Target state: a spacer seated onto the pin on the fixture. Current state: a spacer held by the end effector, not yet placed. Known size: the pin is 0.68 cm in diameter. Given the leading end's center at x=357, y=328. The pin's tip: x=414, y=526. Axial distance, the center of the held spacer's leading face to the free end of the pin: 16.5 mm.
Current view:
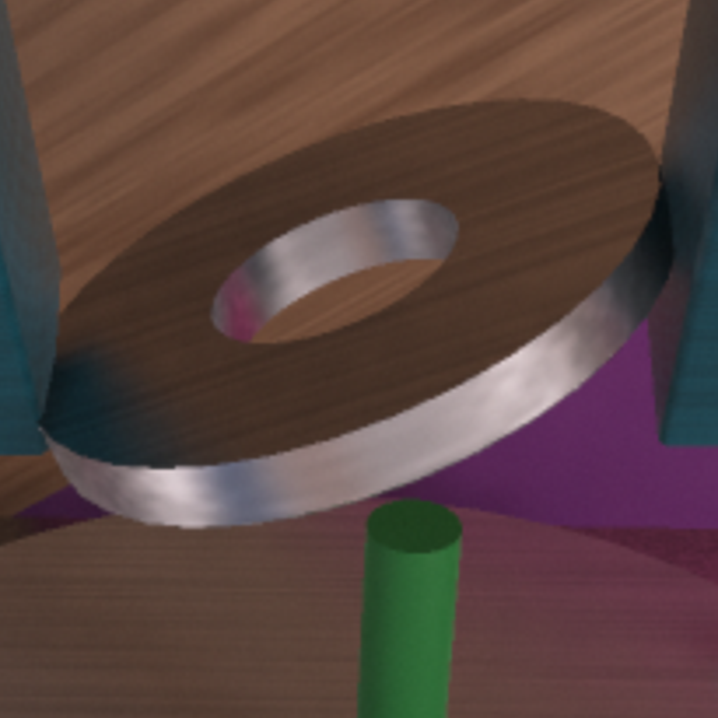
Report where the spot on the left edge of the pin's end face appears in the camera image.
x=366, y=523
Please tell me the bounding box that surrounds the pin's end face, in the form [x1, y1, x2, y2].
[366, 499, 462, 553]
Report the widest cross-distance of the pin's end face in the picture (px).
96 px
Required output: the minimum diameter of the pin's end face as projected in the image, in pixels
54 px
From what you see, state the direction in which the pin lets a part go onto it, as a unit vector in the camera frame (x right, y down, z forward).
[-0.04, 0.76, 0.65]
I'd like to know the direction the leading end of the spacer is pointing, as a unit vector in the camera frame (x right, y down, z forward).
[0.34, 0.73, 0.59]
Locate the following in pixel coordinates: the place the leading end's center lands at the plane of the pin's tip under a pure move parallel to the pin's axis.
x=348, y=543
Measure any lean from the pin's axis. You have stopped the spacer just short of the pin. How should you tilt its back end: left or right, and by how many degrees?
Right, 22°
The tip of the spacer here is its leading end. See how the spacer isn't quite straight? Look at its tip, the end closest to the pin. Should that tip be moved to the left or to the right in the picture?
Left
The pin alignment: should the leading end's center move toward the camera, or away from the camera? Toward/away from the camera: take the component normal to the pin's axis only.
Away
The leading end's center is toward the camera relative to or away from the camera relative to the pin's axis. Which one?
Toward
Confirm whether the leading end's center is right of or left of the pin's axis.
Left
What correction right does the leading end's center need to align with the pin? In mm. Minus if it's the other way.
5
